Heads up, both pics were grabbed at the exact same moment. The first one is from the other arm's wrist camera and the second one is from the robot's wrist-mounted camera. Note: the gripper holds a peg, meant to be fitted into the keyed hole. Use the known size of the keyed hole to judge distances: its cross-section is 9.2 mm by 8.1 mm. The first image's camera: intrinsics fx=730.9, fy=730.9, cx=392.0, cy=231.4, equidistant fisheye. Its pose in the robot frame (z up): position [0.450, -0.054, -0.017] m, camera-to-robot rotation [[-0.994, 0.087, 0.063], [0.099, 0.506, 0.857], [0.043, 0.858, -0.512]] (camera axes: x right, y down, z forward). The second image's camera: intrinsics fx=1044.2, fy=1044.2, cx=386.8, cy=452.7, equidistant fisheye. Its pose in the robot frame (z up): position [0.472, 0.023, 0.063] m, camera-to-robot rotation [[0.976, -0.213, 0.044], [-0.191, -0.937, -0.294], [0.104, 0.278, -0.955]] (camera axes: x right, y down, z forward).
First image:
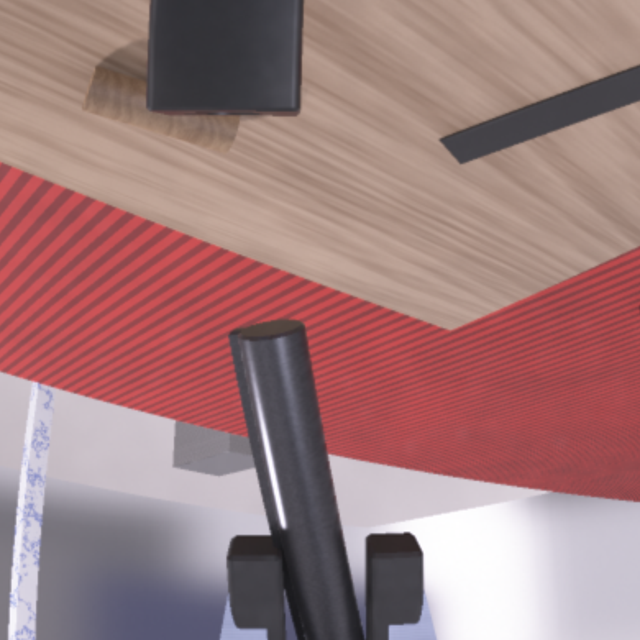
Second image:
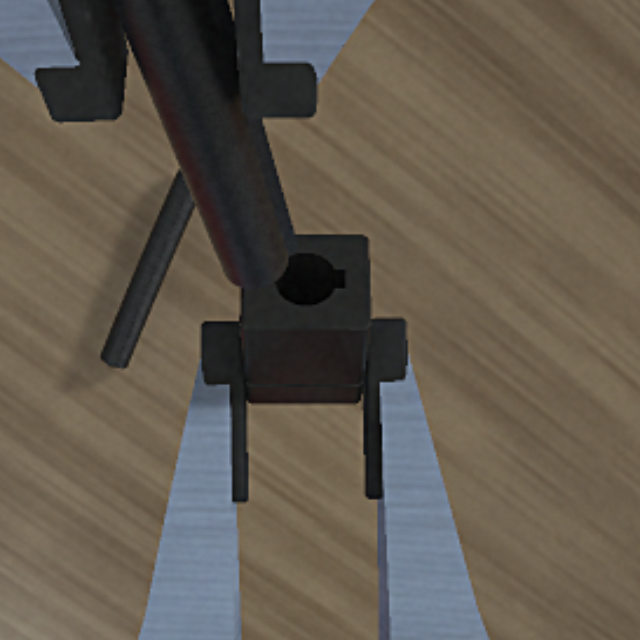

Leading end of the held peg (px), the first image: [271, 327]
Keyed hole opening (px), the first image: [228, 113]
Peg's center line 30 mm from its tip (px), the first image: [319, 571]
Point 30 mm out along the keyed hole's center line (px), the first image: [229, 366]
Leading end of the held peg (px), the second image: [256, 262]
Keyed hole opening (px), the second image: [305, 278]
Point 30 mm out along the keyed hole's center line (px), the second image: [310, 132]
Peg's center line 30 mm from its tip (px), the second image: [188, 73]
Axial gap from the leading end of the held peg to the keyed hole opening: 22.2 mm
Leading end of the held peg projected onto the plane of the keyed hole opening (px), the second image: [261, 357]
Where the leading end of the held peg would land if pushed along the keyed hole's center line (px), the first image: [272, 109]

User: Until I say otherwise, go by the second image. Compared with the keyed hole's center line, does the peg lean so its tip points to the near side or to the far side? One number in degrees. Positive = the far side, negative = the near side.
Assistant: 0.1

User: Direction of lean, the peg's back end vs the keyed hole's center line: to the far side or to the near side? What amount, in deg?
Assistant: Near side, 0.1°

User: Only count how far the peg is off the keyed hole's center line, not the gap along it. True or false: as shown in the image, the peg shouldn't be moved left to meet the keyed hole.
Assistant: True

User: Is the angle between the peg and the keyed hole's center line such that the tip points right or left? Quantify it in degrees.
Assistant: Right, 9.2°

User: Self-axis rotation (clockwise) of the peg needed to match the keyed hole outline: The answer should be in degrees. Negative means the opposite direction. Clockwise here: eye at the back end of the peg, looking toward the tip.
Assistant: 21.7

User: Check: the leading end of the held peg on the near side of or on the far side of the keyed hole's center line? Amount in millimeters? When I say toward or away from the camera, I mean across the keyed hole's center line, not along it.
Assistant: Near side, 11.2 mm

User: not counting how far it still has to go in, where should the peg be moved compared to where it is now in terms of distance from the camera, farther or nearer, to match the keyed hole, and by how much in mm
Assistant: farther, 11.2 mm

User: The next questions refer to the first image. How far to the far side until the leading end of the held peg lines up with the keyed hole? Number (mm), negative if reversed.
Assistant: 11.7

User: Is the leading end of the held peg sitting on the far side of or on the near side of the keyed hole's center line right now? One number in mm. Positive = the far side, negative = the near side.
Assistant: -11.7
